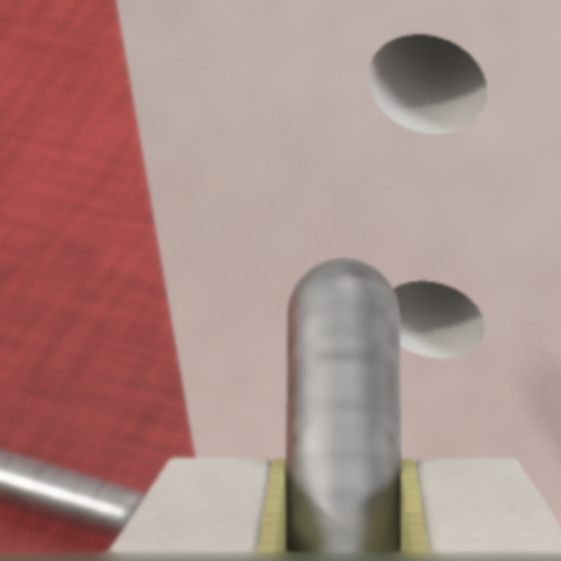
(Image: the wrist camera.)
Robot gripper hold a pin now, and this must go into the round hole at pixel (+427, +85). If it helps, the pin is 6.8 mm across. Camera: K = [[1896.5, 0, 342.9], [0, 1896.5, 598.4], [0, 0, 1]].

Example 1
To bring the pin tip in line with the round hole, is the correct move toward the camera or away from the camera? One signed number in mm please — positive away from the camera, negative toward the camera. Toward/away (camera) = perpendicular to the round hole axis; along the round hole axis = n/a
-7.5

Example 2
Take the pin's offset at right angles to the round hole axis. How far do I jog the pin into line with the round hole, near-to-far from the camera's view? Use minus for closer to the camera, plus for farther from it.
-7.5 mm

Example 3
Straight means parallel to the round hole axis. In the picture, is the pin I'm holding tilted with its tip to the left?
Yes

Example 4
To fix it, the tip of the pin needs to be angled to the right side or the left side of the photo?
It needs to be angled to the right side.

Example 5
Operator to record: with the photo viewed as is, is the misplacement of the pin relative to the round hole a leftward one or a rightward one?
Leftward

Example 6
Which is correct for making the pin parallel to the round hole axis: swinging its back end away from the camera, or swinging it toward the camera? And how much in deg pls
toward, 20 degrees

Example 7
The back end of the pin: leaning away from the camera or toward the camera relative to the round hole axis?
away
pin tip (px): (343, 263)
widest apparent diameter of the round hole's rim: 122 px
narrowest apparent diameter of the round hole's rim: 96 px
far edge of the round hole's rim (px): (412, 129)
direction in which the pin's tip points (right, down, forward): [0.00, -0.97, 0.24]
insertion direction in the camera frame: [0.23, -0.79, 0.57]
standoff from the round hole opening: 8.8 mm
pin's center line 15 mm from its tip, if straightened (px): (281, 448)
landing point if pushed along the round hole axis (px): (375, 167)
